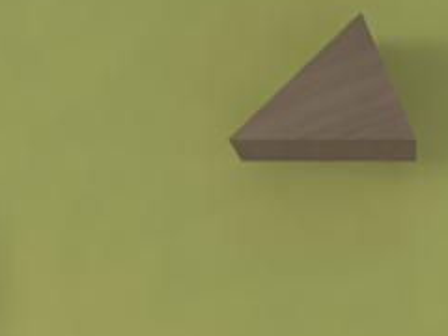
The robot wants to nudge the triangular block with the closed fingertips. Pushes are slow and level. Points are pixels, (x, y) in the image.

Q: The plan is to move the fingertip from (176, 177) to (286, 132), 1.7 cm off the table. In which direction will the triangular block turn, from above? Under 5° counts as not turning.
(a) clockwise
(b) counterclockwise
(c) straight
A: c
